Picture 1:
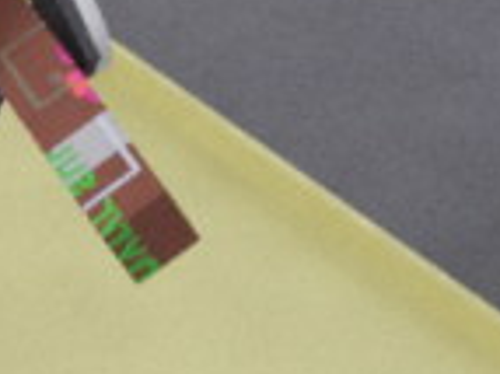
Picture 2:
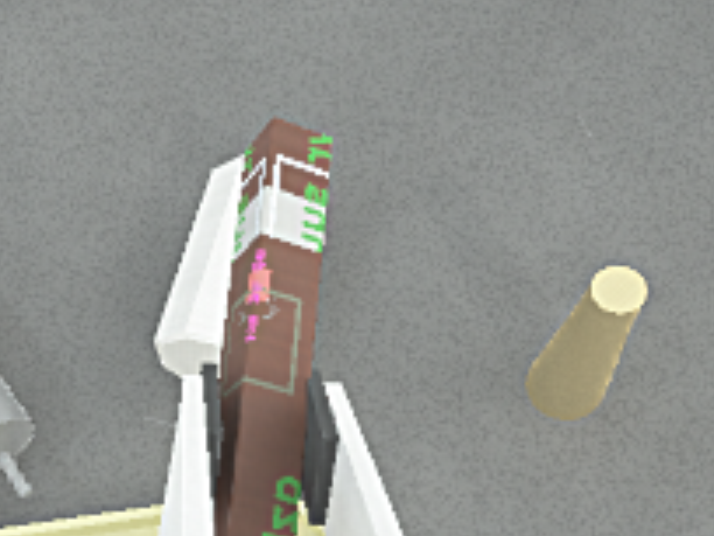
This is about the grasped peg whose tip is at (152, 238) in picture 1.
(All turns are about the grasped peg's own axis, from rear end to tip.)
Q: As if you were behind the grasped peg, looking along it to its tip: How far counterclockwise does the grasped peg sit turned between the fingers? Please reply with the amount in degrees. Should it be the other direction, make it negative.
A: -19.5
